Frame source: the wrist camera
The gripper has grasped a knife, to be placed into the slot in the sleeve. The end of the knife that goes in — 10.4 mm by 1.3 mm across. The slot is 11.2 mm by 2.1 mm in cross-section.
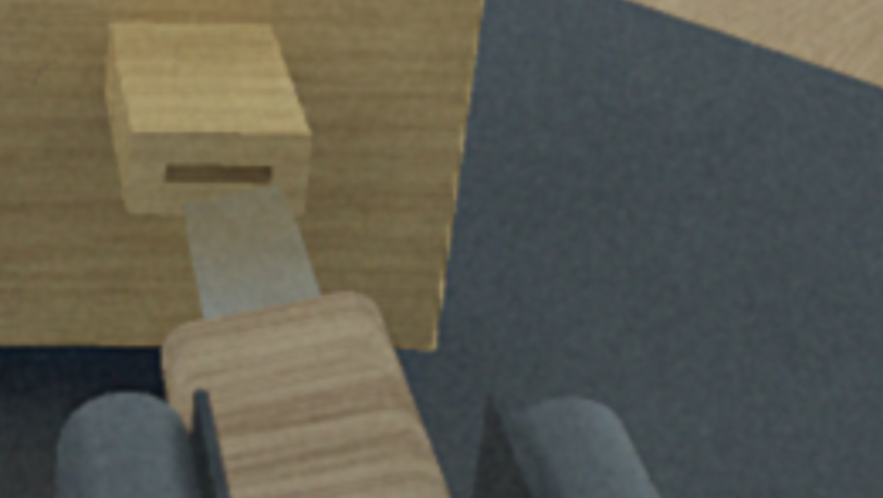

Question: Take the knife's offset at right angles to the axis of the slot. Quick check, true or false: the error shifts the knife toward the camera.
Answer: True
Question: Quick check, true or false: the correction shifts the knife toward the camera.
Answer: False
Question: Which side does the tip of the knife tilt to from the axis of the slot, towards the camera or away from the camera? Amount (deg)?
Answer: away, 7 degrees
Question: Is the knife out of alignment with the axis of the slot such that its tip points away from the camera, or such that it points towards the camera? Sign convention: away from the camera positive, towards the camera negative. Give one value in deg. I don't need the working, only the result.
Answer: 7
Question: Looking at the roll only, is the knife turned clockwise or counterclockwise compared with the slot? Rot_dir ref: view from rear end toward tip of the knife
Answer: counterclockwise
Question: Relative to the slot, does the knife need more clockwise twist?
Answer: Yes.
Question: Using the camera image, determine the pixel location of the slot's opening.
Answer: [218, 174]
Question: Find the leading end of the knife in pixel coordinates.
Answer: [232, 197]
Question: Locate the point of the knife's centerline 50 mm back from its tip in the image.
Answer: [299, 448]
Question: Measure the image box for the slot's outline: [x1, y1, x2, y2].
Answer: [164, 164, 272, 184]
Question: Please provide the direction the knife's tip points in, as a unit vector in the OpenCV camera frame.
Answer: [0.01, -0.30, 0.95]
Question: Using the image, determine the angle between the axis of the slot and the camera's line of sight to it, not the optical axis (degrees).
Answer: 30 degrees
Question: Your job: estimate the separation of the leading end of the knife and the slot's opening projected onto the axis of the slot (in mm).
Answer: 8.9 mm
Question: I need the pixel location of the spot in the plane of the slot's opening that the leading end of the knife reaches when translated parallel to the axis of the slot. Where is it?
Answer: [220, 154]
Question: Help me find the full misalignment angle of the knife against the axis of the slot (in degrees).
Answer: 7 degrees
